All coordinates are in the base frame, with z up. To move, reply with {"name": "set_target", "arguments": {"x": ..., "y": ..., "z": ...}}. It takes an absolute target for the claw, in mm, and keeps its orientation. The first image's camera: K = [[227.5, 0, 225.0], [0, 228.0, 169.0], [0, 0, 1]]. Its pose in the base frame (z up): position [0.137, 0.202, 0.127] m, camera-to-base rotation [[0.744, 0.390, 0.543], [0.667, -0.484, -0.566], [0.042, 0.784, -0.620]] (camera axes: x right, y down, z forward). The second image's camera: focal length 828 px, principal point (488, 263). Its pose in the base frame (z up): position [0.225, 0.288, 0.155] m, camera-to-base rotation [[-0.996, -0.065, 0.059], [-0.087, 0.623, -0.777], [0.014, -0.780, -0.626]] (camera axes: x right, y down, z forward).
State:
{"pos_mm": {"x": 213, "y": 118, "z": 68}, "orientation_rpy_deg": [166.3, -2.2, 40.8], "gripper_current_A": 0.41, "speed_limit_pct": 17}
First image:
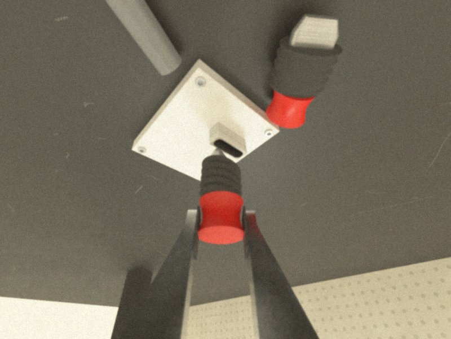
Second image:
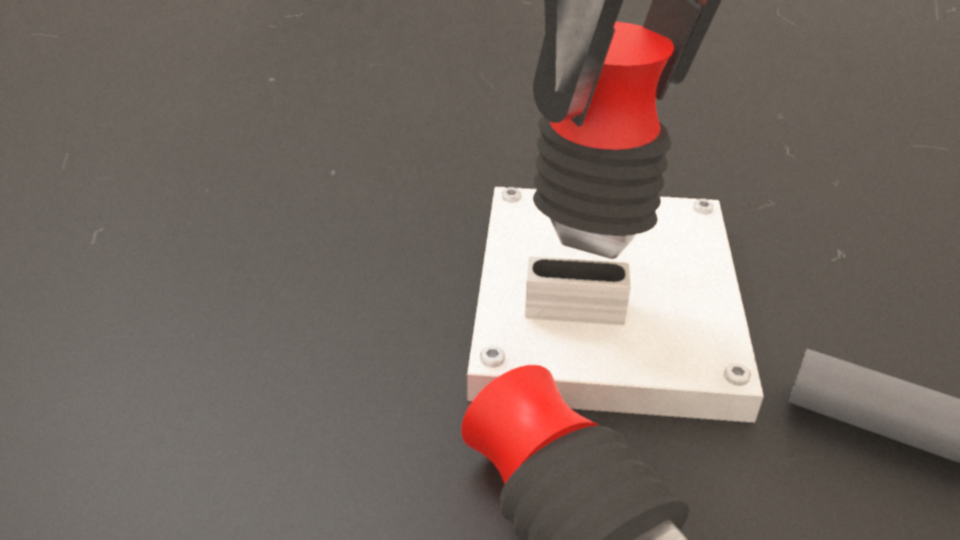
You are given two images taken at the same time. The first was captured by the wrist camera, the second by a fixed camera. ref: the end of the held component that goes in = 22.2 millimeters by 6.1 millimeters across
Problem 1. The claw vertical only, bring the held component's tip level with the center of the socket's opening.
{"name": "set_target", "arguments": {"x": 213, "y": 118, "z": 64}}

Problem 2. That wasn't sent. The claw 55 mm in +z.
{"name": "set_target", "arguments": {"x": 213, "y": 118, "z": 123}}
